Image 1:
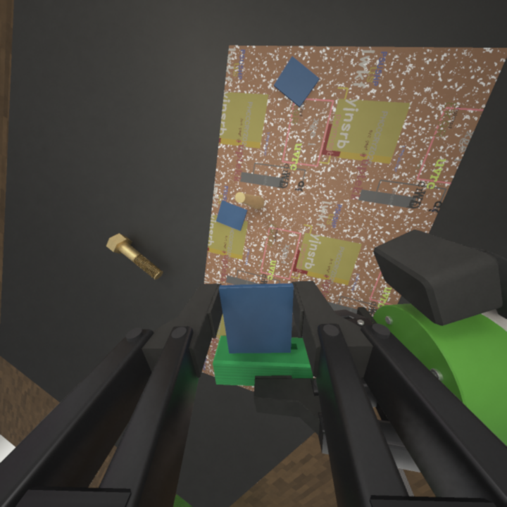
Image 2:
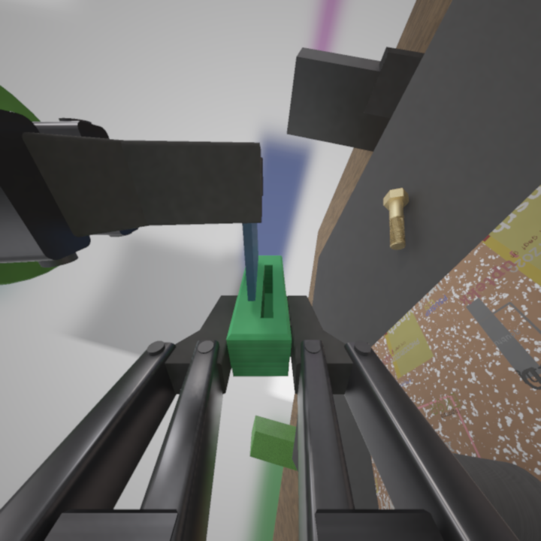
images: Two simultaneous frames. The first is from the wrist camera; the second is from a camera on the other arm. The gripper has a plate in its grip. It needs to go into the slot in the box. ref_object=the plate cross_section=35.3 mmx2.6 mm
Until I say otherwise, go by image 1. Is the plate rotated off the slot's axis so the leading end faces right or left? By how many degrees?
right, 1°
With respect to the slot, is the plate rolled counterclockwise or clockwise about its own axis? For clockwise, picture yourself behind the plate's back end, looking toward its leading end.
counterclockwise
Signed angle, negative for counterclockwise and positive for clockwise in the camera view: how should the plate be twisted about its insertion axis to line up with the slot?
2°
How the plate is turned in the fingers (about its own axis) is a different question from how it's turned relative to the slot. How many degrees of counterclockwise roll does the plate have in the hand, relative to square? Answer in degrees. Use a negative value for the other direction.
0
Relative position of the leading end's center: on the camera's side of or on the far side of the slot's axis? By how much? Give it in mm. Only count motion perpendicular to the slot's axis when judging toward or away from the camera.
camera's side, 5.8 mm
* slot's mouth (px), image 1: (266, 345)
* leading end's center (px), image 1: (259, 351)
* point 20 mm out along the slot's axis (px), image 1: (266, 320)
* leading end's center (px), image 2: (254, 275)
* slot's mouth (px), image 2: (267, 285)
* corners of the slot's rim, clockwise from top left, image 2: (264, 264), (272, 264), (273, 318), (260, 318)
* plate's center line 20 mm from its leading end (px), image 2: (251, 229)
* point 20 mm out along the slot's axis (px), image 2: (267, 240)
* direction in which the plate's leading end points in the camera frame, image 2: [0.00, 0.88, 0.48]
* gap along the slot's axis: 2.5 mm
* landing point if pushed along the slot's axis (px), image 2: (254, 280)
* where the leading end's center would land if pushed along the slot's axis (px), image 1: (259, 354)
